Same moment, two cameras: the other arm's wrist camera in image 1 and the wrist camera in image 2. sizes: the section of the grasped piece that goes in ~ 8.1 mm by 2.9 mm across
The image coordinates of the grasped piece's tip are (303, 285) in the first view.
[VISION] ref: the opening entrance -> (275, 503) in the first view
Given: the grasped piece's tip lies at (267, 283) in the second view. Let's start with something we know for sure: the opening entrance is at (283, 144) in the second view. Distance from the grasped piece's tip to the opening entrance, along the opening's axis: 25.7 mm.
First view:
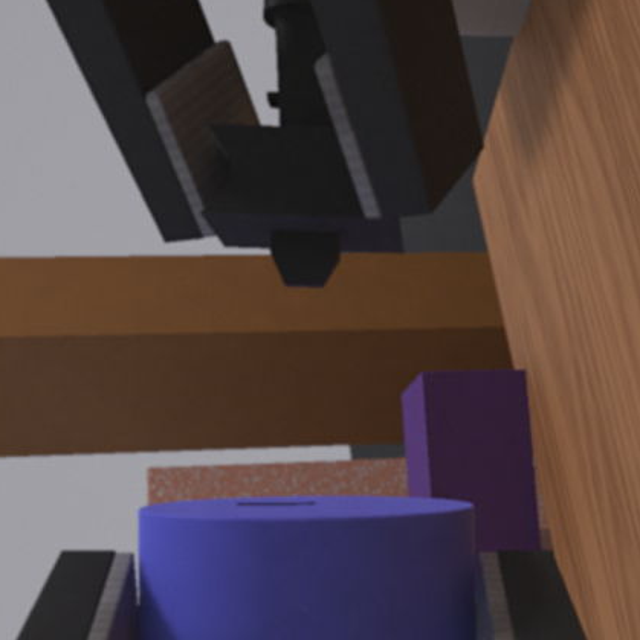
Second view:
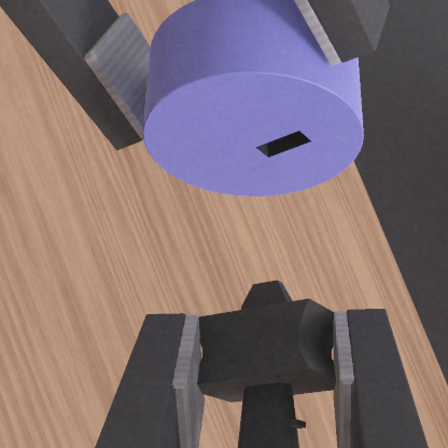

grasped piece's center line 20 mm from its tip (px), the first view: (313, 122)
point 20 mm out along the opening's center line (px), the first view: (274, 334)
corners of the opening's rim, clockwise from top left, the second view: (255, 147), (299, 130), (311, 141), (268, 157)
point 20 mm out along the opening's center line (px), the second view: (284, 246)
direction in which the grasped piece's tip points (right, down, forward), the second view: [-0.03, -0.91, 0.41]
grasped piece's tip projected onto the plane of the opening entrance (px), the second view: (267, 150)
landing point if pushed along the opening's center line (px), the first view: (305, 503)
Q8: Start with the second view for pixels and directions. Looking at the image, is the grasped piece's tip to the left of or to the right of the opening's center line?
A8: left
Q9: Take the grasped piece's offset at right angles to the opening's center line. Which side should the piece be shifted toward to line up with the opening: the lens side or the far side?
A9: the lens side
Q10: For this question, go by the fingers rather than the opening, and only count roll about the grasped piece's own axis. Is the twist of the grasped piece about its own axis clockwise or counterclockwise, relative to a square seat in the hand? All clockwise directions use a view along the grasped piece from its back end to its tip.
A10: counterclockwise
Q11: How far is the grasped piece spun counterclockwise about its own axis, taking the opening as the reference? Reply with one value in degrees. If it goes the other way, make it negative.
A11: -6
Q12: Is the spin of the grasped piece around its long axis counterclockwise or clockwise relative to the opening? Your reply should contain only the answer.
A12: clockwise
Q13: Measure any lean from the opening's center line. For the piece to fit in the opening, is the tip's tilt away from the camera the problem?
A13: No
